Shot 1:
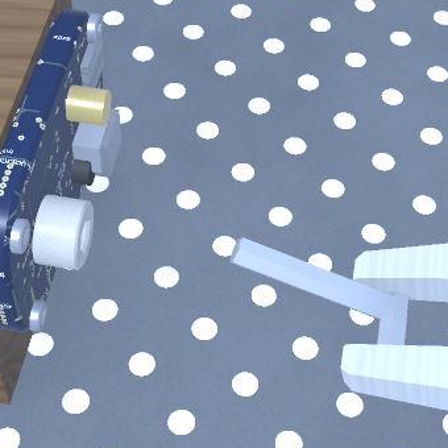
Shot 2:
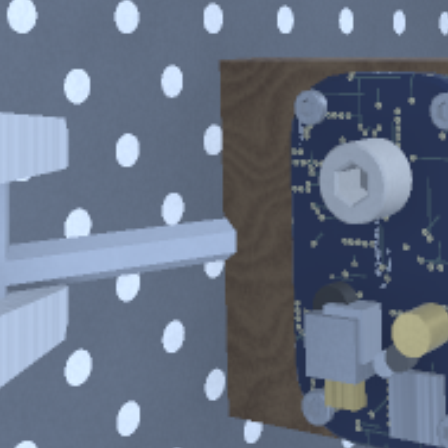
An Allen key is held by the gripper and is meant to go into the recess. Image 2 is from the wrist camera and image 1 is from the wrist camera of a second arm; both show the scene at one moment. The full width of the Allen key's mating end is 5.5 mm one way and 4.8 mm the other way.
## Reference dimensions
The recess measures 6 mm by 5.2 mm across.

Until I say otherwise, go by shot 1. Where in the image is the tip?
(235, 249)
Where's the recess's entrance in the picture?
(85, 235)
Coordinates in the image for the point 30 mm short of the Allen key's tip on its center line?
(383, 306)
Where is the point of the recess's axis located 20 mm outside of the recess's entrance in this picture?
(197, 253)
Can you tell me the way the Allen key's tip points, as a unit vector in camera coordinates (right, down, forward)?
[-0.91, -0.36, -0.21]
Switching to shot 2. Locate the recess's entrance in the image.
(351, 184)
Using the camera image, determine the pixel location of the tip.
(228, 238)
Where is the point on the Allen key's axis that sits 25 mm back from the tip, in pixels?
(47, 263)
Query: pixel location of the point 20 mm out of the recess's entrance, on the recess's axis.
(270, 204)
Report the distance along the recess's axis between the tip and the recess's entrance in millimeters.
26.3 mm
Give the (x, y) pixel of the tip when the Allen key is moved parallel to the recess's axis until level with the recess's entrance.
(338, 207)
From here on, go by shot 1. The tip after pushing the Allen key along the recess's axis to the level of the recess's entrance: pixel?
(91, 226)
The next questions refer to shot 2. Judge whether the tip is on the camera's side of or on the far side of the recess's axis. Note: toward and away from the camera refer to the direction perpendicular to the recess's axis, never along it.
Far side
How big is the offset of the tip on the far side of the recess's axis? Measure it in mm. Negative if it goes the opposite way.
3.4
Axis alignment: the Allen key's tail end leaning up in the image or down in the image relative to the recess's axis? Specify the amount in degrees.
Up, 7°
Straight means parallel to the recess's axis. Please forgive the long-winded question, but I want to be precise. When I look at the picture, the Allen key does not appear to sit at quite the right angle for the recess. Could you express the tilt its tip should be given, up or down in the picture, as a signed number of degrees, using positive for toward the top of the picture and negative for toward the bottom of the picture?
+7°
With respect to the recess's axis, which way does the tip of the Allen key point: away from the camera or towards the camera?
Towards
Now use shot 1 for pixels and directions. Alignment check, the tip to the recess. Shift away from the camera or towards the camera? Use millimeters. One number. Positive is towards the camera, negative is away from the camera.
4.1
